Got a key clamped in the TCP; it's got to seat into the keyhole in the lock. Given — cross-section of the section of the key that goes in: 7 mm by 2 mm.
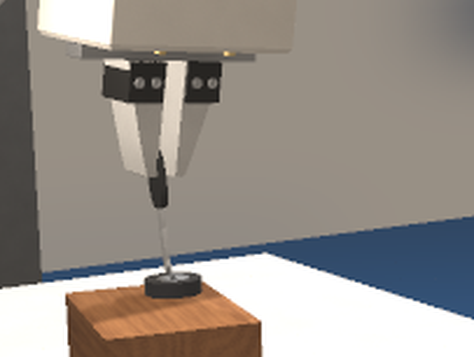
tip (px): [168, 272]
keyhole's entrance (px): [172, 277]
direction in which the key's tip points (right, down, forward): [0.12, 0.99, -0.02]

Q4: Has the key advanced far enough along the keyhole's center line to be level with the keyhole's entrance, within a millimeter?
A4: yes
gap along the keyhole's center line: 0.3 mm
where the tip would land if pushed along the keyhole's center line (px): [168, 273]

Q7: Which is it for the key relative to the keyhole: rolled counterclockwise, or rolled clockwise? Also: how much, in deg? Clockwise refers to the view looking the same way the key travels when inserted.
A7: Can't tell exactly from this view: somewhere between 13° clockwise and 52° counterclockwise. I'd look again from closer, or from another side.

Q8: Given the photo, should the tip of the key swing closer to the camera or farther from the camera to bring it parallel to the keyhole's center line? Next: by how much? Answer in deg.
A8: Can't tell exactly from this view: probably between 17° closer and 13° farther. I'd look again from closer, or from another side.

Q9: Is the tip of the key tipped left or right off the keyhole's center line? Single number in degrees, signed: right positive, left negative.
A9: 4

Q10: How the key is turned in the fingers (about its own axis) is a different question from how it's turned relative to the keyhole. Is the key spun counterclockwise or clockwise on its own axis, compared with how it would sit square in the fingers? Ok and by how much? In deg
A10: Hard to tell from this view: somewhere between 50° clockwise and 14° counterclockwise. A closer look or another angle would help.

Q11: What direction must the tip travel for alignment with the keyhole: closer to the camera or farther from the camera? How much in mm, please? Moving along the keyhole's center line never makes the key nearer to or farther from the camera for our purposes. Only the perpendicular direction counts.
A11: Hard to tell from this view: probably between 23.0 mm closer and 3.0 mm closer. A closer look or another angle would help.
